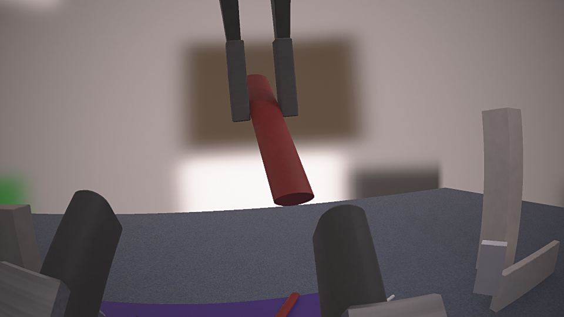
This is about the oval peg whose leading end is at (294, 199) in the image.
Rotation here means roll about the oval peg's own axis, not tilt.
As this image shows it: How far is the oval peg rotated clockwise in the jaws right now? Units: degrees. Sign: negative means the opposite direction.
6
